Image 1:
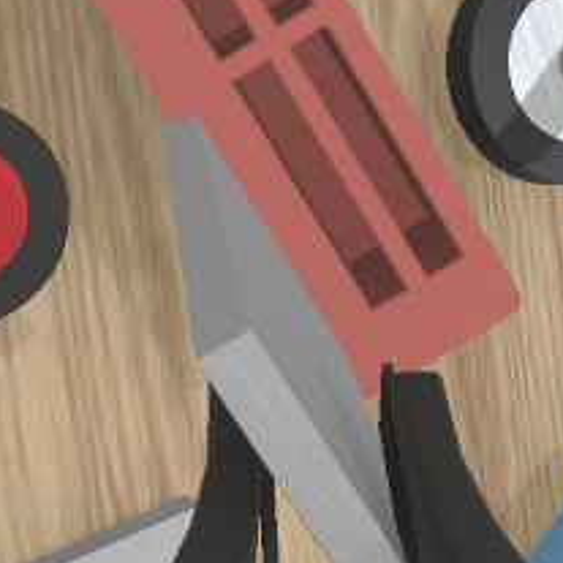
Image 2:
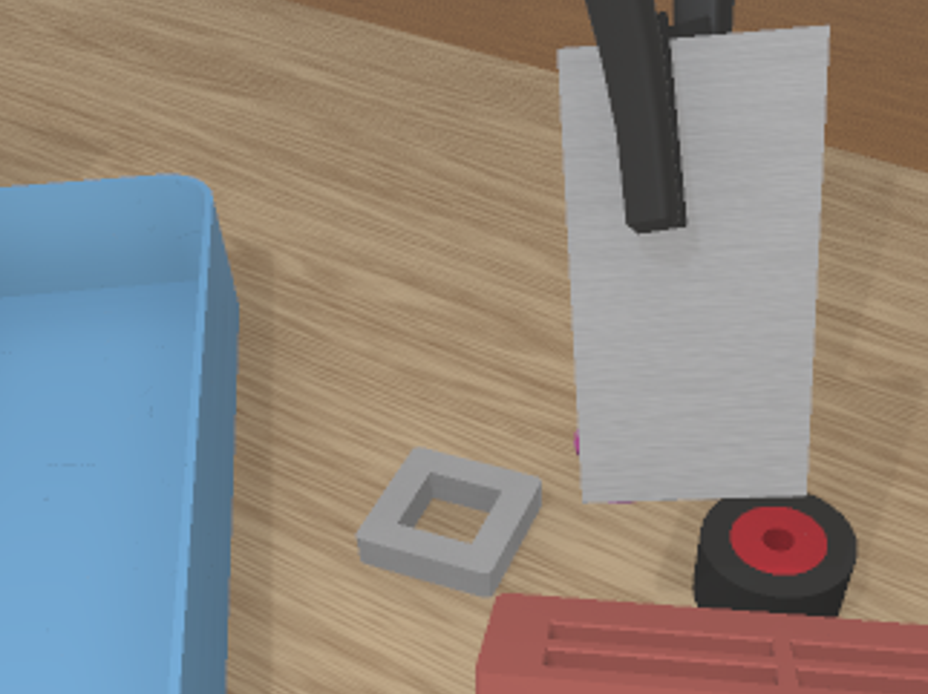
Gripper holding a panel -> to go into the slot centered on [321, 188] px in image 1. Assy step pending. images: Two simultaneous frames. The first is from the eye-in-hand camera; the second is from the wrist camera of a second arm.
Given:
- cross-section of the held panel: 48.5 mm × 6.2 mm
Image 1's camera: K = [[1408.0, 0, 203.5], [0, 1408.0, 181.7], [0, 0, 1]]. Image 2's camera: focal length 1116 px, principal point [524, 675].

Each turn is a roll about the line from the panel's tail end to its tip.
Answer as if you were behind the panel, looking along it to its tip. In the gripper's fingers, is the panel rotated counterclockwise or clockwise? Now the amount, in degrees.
Counterclockwise, 30.9°
